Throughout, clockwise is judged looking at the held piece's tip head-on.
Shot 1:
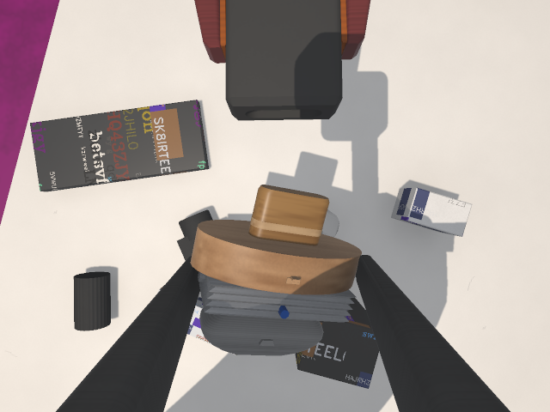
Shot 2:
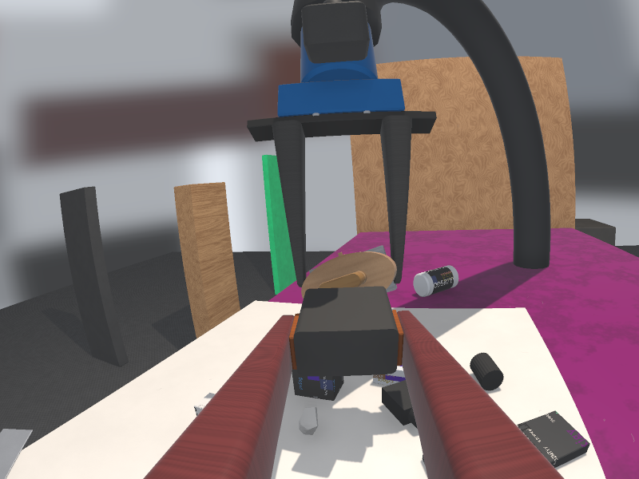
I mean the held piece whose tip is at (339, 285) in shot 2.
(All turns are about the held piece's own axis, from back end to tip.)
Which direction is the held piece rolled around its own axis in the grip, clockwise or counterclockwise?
counterclockwise

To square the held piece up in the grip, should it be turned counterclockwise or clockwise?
clockwise
